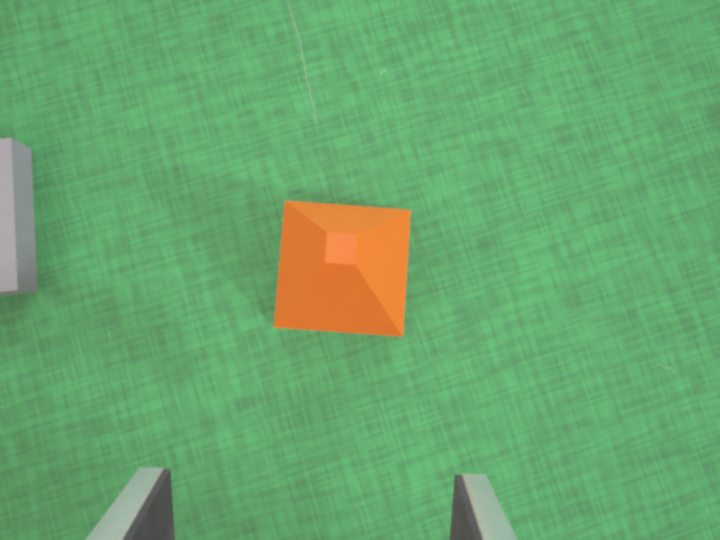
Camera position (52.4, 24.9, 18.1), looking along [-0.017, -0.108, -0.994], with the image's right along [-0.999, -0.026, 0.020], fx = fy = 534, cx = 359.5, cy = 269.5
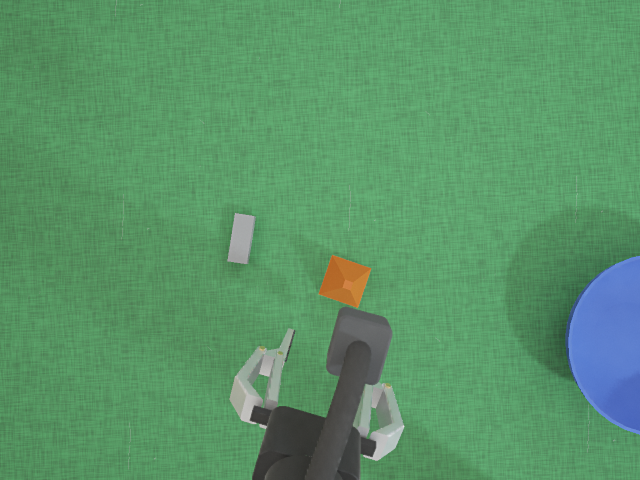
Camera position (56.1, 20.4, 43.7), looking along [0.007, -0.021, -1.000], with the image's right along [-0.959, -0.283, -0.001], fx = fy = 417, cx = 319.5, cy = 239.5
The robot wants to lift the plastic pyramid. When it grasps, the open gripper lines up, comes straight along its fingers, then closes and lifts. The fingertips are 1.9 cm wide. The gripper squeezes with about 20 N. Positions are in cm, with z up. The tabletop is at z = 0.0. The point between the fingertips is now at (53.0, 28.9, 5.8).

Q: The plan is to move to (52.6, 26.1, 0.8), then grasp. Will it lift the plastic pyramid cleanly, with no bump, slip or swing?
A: No

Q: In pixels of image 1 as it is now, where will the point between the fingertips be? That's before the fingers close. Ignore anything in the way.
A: (342, 362)

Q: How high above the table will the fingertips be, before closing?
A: 0.8 cm

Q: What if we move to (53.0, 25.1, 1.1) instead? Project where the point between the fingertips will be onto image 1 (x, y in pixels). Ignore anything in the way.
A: (327, 333)

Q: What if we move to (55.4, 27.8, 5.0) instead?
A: (218, 444)

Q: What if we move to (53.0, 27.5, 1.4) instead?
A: (324, 411)
